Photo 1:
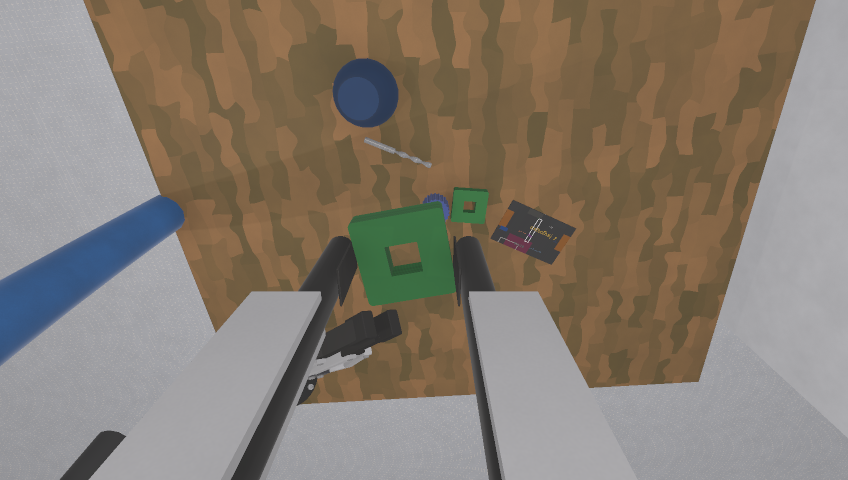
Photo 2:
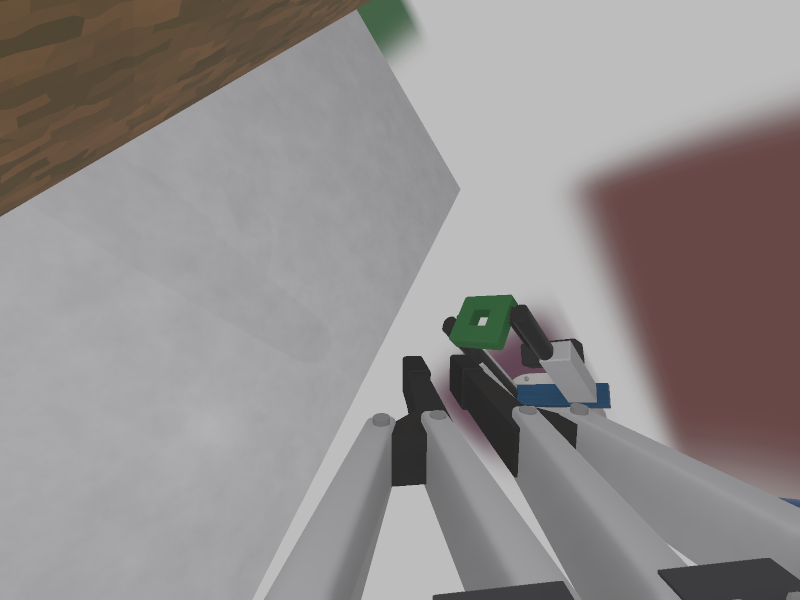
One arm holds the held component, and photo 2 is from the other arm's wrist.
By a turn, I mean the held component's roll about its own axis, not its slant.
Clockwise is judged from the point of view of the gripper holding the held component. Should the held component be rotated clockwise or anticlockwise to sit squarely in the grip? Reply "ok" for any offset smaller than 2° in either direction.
clockwise

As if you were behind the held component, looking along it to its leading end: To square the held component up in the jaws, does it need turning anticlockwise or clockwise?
clockwise
